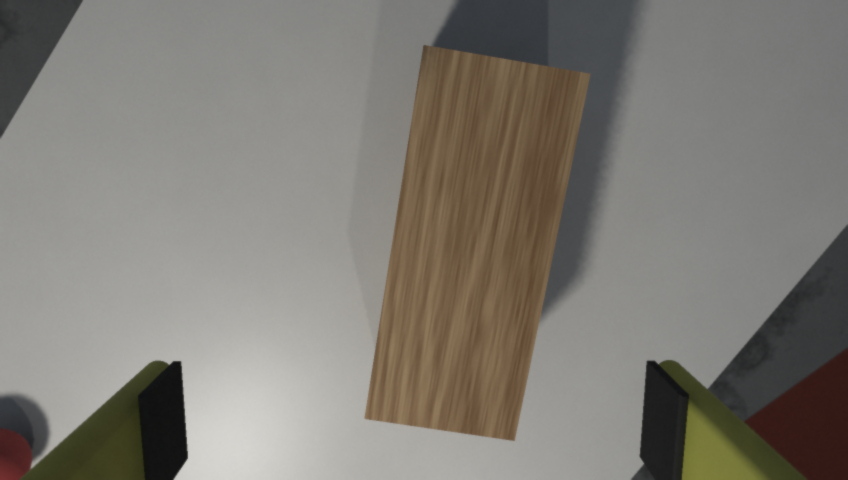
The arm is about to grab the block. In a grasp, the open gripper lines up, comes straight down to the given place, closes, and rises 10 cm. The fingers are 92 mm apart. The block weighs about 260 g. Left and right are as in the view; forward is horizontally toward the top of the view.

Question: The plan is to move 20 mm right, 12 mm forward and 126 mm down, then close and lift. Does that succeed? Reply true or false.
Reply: true

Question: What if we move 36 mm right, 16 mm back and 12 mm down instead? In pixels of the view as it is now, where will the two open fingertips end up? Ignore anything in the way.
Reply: (371, 454) and (778, 452)

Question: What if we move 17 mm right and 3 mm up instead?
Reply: (267, 415) and (732, 414)

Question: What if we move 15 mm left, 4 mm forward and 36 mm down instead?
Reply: (176, 331) and (535, 330)

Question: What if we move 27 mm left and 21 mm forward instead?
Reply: (37, 308) and (511, 309)

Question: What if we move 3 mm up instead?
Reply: (179, 417) and (648, 416)

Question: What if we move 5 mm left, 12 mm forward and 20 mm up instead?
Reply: (107, 396) and (660, 395)

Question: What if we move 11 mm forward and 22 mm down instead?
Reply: (217, 321) and (611, 321)
